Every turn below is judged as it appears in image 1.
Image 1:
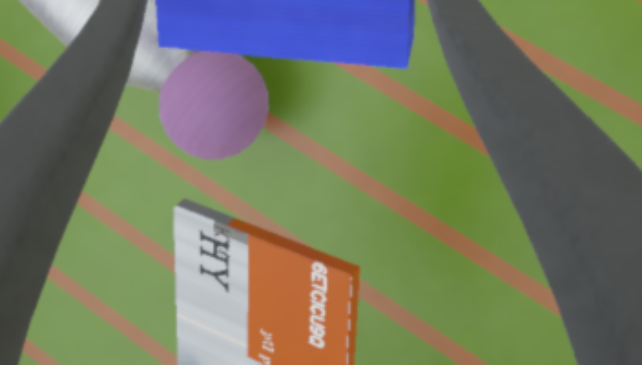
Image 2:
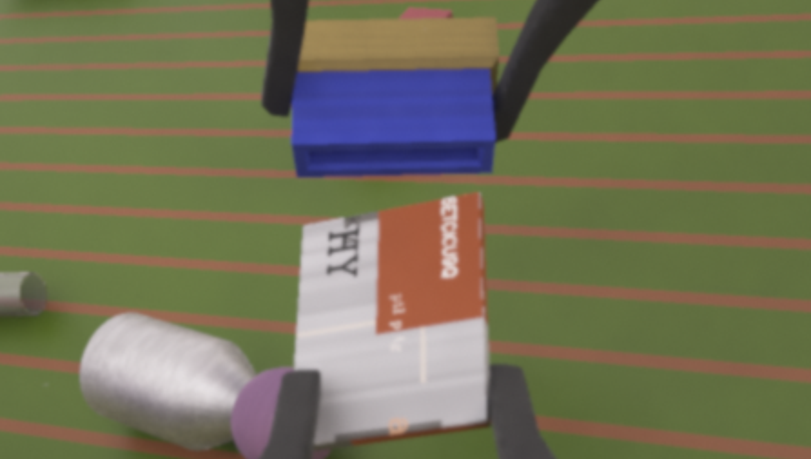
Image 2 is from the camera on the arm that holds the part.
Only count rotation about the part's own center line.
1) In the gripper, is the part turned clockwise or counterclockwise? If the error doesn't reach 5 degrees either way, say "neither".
Clockwise
